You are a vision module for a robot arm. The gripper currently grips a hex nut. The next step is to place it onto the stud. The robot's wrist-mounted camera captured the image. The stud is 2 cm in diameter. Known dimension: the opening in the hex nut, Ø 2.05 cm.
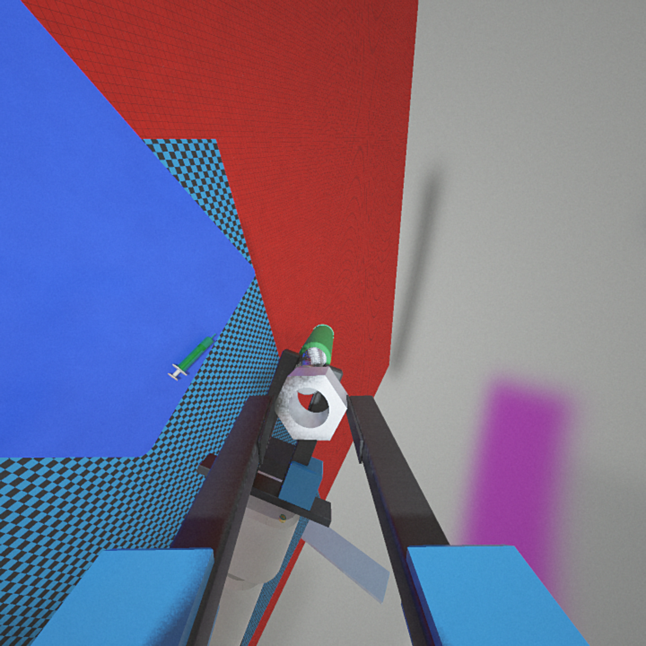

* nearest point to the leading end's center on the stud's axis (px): (302, 389)
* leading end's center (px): (314, 395)
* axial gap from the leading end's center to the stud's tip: 13 mm
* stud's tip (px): (306, 380)
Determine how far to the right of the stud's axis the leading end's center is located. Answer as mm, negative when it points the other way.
+7
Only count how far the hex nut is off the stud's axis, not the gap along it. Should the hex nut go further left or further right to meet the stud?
left
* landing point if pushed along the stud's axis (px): (317, 385)
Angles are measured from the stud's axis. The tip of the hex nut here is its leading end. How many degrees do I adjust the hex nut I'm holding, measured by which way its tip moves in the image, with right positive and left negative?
-6°
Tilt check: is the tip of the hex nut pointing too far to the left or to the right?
right
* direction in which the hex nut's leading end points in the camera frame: [0.19, -0.08, 0.98]
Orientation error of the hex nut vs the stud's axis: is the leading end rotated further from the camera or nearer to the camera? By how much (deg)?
3 degrees further
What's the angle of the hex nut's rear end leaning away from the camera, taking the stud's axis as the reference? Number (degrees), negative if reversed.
-3
